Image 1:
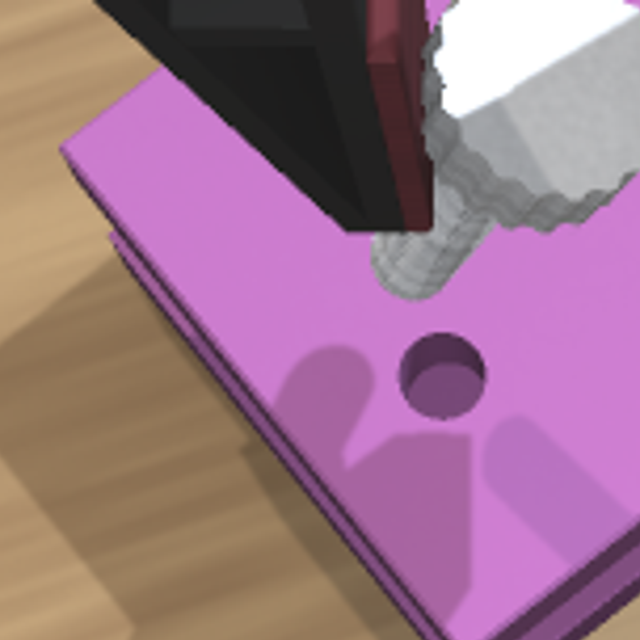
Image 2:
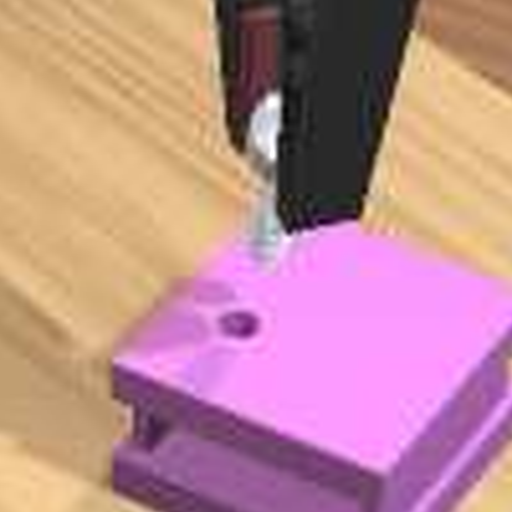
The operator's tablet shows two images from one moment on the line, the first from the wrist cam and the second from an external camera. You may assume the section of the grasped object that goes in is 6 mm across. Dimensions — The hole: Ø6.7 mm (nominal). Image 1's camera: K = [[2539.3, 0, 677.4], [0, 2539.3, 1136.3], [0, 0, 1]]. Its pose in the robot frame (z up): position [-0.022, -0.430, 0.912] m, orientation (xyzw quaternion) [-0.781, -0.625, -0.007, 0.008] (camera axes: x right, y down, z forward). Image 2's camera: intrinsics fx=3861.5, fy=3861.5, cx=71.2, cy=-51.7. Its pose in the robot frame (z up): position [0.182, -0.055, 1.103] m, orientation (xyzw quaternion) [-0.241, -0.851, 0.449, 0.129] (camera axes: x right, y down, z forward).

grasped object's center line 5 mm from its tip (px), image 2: [269, 233]
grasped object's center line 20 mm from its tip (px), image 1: [490, 158]
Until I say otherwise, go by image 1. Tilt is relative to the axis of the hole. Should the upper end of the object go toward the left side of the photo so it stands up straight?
Yes
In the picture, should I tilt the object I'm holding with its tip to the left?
No
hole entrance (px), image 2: [238, 324]
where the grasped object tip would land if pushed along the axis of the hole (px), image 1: [422, 316]
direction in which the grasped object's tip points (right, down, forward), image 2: [-0.11, 0.60, 0.79]
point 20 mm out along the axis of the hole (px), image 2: [242, 222]
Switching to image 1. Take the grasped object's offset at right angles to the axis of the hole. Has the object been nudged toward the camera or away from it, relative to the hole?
Away from it
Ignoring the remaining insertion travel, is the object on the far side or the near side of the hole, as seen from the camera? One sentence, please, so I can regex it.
It is on the far side.
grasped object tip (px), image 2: [264, 251]
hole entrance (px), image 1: [442, 376]
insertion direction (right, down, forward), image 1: [-0.02, 0.00, 1.00]
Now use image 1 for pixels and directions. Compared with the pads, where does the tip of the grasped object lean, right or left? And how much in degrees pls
19.6 deg left
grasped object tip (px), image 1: [409, 260]
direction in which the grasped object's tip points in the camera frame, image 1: [-0.36, 0.00, 0.93]
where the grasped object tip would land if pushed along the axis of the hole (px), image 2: [261, 312]
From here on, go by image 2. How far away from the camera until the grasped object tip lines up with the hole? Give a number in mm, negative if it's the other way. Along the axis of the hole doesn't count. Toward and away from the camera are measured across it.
-3.1
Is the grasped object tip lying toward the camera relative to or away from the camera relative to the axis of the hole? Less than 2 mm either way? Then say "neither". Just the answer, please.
away
